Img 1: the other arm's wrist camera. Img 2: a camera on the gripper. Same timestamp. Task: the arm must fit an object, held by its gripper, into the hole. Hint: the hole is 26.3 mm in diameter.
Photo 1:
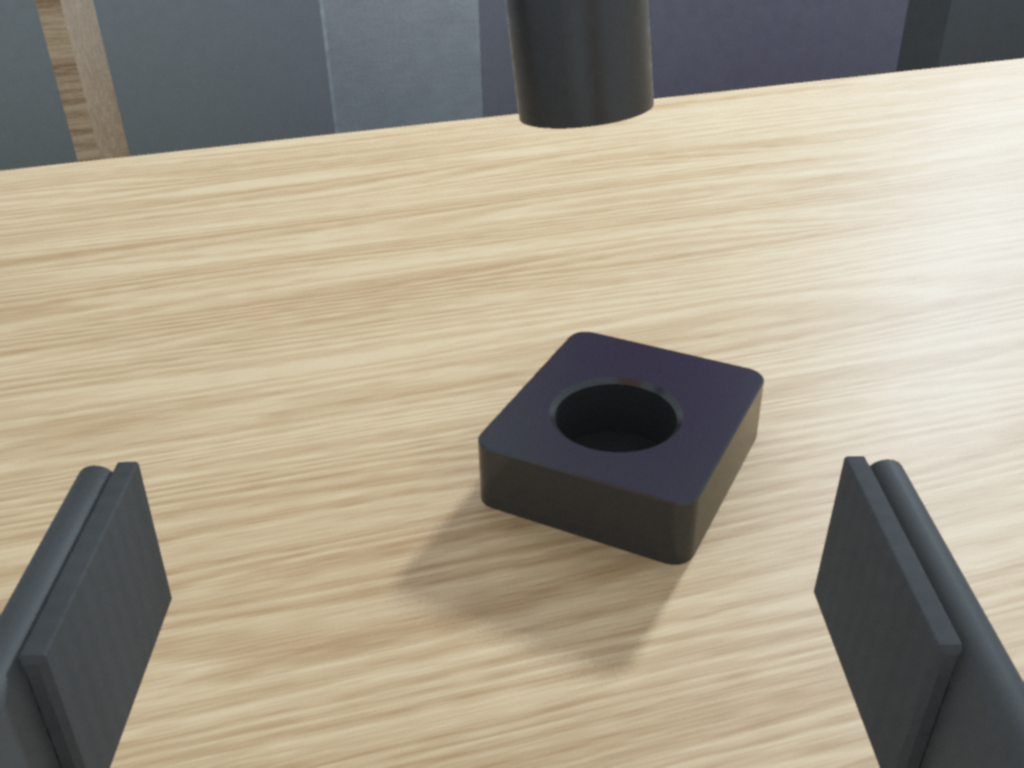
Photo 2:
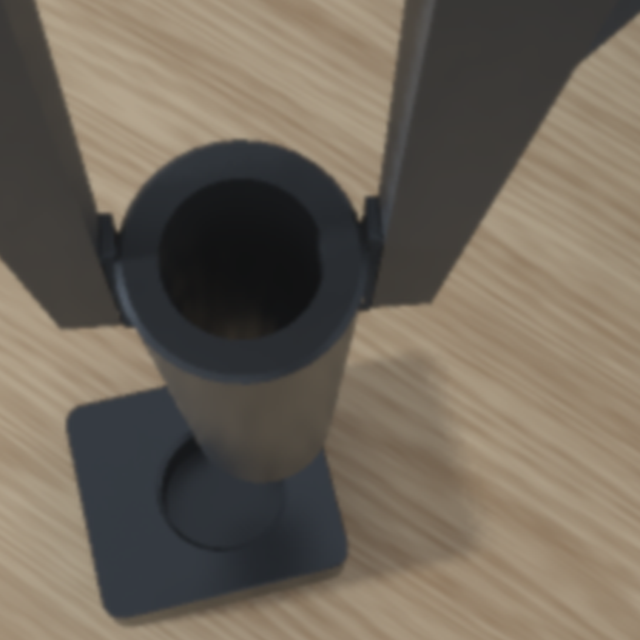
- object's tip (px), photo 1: (586, 110)
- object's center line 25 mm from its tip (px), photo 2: (259, 391)
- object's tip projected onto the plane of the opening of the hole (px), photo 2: (266, 495)
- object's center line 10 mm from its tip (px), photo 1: (580, 51)
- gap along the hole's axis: 67.7 mm
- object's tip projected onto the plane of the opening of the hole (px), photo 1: (580, 428)
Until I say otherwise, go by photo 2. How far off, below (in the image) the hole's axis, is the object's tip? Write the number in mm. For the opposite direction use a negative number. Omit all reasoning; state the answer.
2.1
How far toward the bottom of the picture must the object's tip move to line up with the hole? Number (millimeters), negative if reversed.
-2.1
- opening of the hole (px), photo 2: (222, 486)
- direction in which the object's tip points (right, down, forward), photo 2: [-0.05, 0.15, 0.99]
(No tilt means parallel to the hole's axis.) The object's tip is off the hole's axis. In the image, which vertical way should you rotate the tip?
Down
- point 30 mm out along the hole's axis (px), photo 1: (620, 288)
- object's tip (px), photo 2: (262, 413)
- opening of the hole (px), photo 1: (615, 412)
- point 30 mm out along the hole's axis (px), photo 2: (215, 453)
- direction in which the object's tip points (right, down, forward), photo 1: [0.12, 0.88, 0.46]
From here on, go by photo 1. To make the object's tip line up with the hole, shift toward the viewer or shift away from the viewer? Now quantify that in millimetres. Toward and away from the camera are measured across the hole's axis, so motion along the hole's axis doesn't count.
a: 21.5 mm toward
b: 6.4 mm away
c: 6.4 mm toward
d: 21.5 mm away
b
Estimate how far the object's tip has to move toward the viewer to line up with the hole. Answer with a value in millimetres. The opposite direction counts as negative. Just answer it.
-6.4
